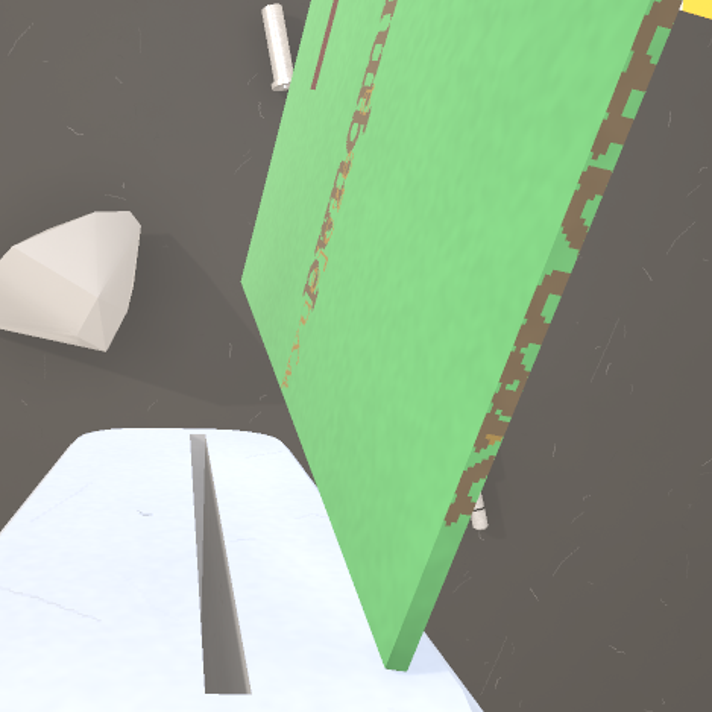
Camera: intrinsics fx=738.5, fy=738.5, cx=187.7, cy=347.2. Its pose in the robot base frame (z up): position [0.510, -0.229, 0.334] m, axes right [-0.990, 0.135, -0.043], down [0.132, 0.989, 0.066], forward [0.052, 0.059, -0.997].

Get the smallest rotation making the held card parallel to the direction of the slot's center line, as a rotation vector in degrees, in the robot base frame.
[16, -3, 12]
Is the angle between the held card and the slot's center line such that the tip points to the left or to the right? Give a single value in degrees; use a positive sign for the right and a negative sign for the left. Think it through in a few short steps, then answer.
Tip at [284, 387]
20 mm back along its center line: [365, 105]
If it were straight, that would be at [291, 108]
The difference has a component of 65.0 px to the right
At about 15.01 px/mm, that's 65.0 / 15.01 = 4.3 mm
Its rear end leans asin(4.3 / 20) = 12° that way, so its tip points to the left
So: -12
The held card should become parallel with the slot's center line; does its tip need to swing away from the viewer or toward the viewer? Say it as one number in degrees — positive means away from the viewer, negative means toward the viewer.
-16
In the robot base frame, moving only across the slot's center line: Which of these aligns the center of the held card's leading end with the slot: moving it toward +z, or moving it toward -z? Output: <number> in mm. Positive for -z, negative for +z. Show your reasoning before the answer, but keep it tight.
Move to the right ≈ -5.6 mm, along [-0.99, 0.15, 0.04]
Move away from the viewer ≈ -0.3 mm, along [-0.04, 0.02, -1.00]
z: -5.6 × 0.04 + -0.3 × -1.0 = 0.1 mm
So: -0.1
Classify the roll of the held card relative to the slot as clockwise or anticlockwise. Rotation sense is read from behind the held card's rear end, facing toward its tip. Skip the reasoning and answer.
anticlockwise
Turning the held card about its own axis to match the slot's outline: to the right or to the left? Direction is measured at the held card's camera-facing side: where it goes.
left
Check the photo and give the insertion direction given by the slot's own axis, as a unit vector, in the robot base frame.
[0.15, 0.99, 0.01]
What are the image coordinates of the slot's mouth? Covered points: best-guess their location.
[205, 498]
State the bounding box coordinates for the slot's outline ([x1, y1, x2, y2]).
[189, 434, 250, 685]
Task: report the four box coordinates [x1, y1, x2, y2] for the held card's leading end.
[241, 287, 394, 649]
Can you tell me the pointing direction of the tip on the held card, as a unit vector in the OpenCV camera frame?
[-0.21, 0.91, 0.34]
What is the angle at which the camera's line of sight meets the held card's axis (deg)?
69°
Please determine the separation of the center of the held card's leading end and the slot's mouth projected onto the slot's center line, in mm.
8.3 mm
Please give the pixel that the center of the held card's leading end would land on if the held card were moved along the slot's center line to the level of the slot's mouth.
[281, 500]
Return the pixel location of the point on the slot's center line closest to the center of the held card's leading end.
[207, 386]
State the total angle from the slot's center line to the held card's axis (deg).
21°
